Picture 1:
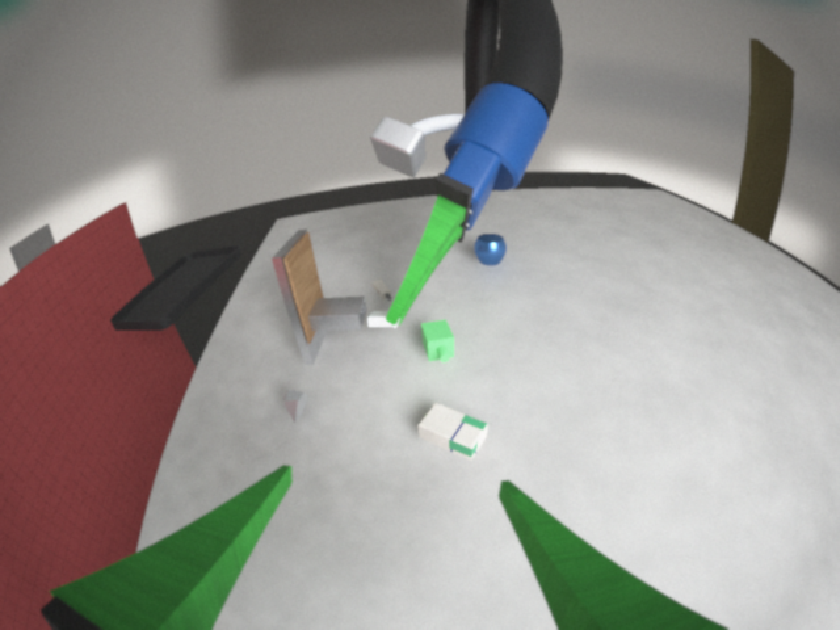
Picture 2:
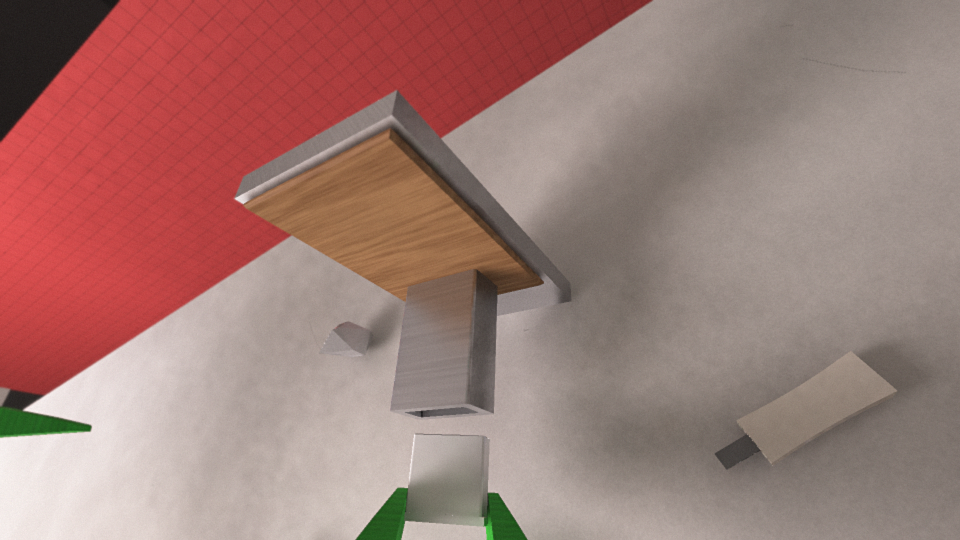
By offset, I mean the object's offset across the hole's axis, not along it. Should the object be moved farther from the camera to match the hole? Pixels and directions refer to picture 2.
No
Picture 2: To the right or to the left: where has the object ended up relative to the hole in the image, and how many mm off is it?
To the right, 3.6 mm
